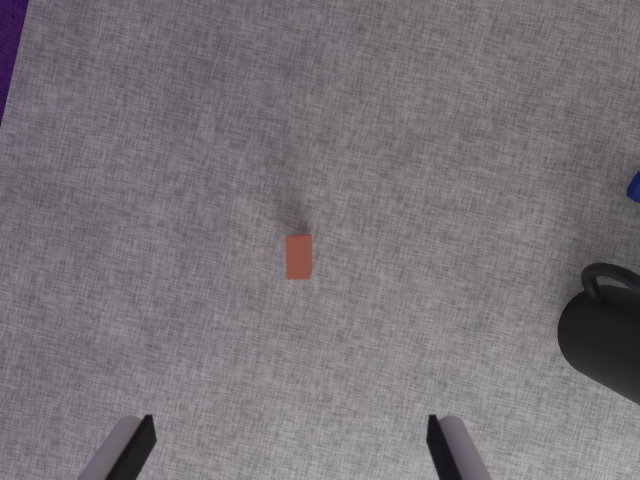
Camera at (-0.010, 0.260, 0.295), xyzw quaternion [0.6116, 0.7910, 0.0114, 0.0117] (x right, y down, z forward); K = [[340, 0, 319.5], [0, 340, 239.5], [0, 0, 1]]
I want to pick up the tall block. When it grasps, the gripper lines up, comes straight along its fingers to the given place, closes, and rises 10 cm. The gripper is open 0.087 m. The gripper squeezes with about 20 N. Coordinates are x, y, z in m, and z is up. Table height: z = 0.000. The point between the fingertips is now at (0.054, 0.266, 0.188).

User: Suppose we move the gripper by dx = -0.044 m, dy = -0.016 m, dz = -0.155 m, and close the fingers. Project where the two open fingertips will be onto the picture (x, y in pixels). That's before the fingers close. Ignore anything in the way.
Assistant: (246, 251) and (359, 250)

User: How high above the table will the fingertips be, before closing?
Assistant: 0.032 m

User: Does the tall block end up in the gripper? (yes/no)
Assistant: yes

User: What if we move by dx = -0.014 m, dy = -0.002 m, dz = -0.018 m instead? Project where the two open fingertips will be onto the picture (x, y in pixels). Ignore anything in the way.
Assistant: (181, 363) and (416, 362)

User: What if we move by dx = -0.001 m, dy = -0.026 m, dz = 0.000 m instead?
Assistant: (77, 403) and (348, 403)
